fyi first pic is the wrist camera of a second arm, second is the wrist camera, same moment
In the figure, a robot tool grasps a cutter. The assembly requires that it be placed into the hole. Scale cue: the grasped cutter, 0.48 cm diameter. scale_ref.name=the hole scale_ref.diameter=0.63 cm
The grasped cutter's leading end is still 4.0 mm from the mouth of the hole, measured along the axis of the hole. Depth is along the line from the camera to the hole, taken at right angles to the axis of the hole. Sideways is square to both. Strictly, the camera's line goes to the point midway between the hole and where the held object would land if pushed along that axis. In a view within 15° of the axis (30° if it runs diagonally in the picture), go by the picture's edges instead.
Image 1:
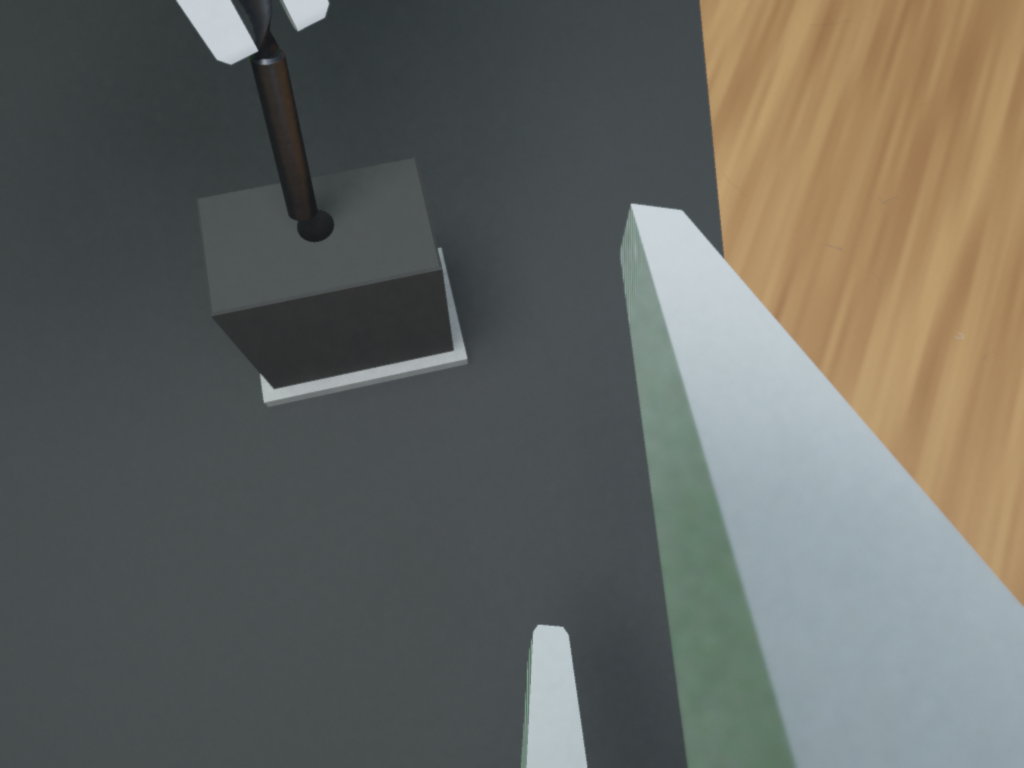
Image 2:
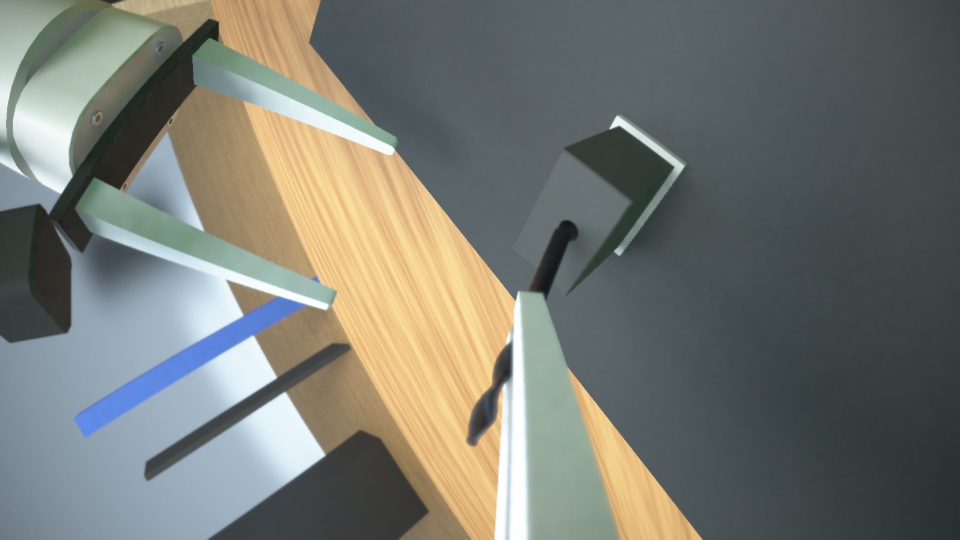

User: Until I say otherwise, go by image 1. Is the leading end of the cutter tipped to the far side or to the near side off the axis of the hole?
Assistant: near side

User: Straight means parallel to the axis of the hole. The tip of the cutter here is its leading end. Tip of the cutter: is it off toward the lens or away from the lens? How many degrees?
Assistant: Toward the lens, 19°

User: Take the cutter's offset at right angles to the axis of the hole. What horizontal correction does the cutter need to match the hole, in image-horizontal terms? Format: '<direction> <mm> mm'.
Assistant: right 1.1 mm

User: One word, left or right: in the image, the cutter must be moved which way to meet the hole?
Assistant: right

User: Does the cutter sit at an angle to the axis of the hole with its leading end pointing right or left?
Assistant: left

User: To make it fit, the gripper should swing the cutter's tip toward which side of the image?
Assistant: Right
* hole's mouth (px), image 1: (315, 225)
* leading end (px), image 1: (303, 214)
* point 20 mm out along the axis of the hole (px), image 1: (285, 154)
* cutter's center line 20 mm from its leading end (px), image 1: (277, 102)
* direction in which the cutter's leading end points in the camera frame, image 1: [-0.03, 0.64, 0.77]
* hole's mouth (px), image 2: (568, 230)
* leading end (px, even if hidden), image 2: (562, 233)
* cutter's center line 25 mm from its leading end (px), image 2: (534, 301)
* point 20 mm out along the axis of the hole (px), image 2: (527, 260)
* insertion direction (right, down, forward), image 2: [0.64, -0.42, 0.64]
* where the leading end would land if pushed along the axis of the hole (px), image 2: (570, 227)
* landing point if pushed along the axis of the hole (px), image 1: (309, 226)

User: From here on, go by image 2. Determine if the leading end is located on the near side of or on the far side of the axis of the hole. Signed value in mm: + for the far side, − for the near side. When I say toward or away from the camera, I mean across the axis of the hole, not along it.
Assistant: -1.1

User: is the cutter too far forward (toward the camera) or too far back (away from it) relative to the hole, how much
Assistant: too far forward, 1.1 mm
